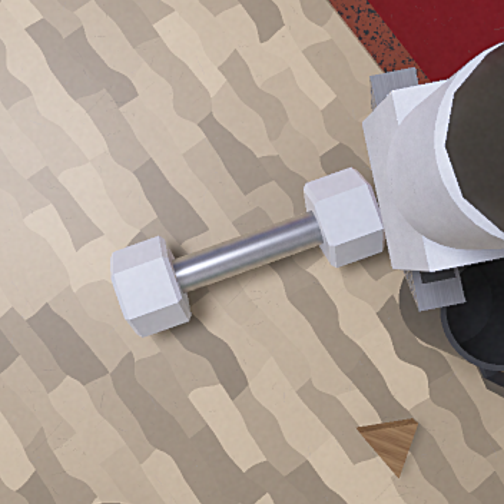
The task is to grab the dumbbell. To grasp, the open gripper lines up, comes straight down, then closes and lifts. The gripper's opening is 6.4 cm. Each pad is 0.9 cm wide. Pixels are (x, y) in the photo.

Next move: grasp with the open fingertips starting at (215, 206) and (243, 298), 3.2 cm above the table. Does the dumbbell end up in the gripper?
No.
